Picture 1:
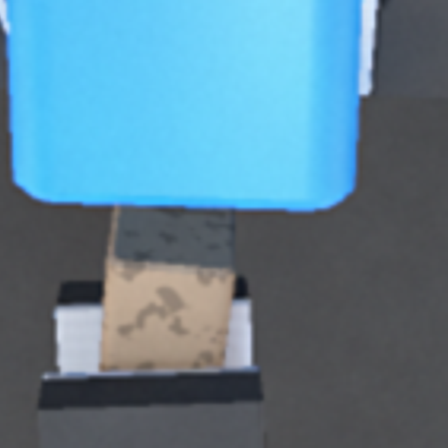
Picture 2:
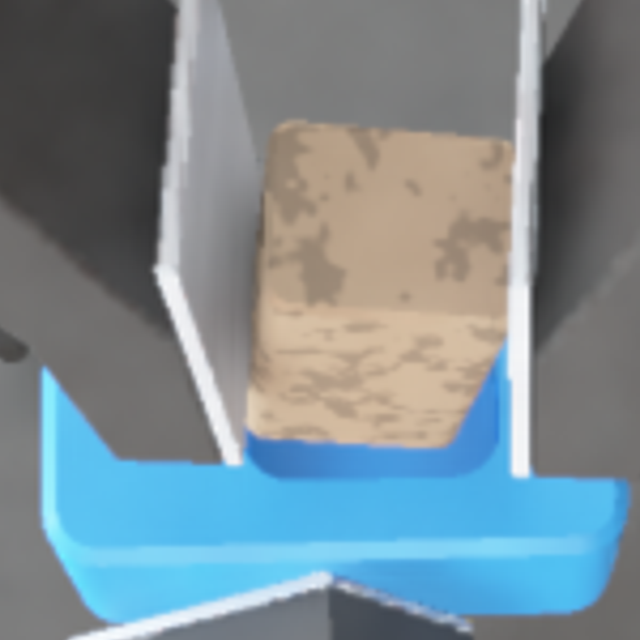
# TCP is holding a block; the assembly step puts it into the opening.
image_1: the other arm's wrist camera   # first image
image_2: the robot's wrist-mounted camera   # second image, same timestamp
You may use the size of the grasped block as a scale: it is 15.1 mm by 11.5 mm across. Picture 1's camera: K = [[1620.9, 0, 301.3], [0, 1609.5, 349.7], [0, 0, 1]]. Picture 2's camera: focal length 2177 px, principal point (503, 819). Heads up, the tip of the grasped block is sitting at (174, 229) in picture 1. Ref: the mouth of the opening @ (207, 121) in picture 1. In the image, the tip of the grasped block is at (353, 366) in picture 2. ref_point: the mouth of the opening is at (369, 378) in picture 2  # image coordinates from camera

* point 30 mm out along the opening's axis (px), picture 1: (205, 418)
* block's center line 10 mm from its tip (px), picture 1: (164, 322)
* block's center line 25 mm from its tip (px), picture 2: (388, 248)
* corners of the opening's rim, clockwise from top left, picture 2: (238, 283), (494, 277), (501, 476), (242, 482)
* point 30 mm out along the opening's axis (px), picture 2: (357, 200)
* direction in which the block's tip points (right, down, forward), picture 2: [-0.15, 0.08, 0.99]
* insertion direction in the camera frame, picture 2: [-0.04, 0.17, 0.98]
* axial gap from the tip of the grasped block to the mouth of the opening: 10 mm
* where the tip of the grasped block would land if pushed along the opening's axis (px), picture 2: (357, 416)
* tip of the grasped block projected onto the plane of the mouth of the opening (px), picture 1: (173, 123)
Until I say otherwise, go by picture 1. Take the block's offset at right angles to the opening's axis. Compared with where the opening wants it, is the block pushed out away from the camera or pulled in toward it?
Pulled in
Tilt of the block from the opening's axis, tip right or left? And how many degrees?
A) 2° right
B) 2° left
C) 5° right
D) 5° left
C
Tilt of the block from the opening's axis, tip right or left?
right
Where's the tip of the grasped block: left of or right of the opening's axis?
left
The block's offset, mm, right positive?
-3 mm
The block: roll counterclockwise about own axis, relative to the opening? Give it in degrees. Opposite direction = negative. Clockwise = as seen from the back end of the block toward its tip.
-3
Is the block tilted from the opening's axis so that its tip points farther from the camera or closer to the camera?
closer
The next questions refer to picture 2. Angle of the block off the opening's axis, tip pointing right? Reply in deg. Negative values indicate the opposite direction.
-6
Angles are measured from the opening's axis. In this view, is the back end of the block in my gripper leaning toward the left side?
No
